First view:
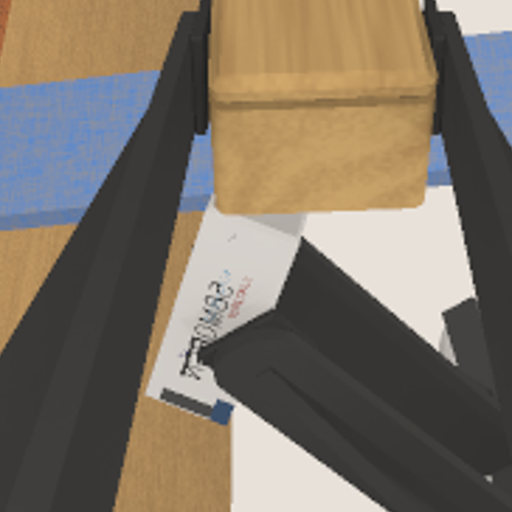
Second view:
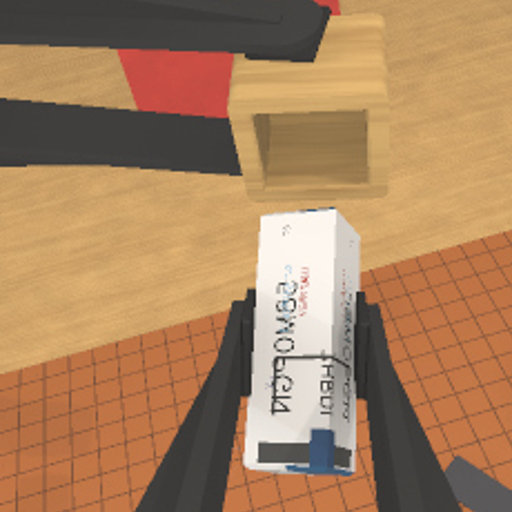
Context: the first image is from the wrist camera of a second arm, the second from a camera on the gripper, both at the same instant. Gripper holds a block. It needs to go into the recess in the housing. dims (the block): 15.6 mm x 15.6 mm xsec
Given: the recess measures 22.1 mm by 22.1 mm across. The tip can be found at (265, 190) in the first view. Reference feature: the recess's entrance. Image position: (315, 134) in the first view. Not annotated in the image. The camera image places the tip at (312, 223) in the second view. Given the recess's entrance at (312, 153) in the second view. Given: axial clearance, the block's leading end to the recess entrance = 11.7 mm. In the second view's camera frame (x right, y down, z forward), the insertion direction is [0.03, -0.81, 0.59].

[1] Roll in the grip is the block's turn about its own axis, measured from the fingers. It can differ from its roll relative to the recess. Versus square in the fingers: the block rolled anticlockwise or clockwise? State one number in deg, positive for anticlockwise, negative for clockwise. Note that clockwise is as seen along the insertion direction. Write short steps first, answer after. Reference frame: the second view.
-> Across its tip, its midline runs from (280, 226) to (345, 220)
Square in the fingers, that would run from (277, 221) to (346, 224)
So it's rolled about 21° anticlockwise
Answer: 21
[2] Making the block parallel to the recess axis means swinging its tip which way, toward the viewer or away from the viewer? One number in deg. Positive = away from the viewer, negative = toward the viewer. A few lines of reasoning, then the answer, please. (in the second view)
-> If it were straight, the block would be seen about 53° from end-on
It's seen about 69° from end-on
Its rear end leans 69 - 53 = 16° away from the viewer, so its tip points toward the viewer
Answer: 16
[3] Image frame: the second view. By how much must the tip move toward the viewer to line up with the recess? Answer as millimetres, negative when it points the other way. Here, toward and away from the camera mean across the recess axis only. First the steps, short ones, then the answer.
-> The second view: tip at (312, 223), recess at (312, 153)
The first view: tip at (265, 190), recess at (315, 134)
Let g be the gap along the axis, d the offset away from the second view's camera, and s the offset to the right in the second view
s ≈ 0.2 mm
In the second view it looks 14.1 mm out along the axis: 0.74 g + 0.67 d = 14.1
In the first view it looks -8.0 mm across the axis (right is positive): -0.99 d - 0.17 s = -8.0
Solving: g = 11.8 mm, d = 8.0 mm
Answer: 8.0
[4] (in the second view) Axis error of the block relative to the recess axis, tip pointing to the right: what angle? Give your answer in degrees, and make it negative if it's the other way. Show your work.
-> Tip at (312, 223)
30 mm back along its center line: (305, 371)
If it were straight, that would be at (308, 357)
The difference has a component of 2.7 px to the left
At about 5.44 px/mm, that's 2.7 / 5.44 = 0.5 mm
Its rear end leans asin(0.5 / 30) = 1° that way, so its tip points to the right
Answer: 1
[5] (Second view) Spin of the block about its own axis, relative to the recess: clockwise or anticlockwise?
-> anticlockwise
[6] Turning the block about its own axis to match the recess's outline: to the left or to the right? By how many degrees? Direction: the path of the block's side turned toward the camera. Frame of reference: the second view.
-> 15° right
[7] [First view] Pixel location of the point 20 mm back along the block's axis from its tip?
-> (235, 273)
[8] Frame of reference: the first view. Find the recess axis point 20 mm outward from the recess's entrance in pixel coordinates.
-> (313, 220)
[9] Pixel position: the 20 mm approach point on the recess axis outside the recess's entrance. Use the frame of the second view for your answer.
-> (310, 232)
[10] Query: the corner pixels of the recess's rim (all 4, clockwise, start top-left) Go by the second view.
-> (251, 116), (366, 111), (368, 186), (265, 189)
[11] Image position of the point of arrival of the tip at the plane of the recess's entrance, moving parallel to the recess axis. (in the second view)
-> (313, 178)
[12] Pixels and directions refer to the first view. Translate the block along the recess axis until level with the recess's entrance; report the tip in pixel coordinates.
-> (264, 138)
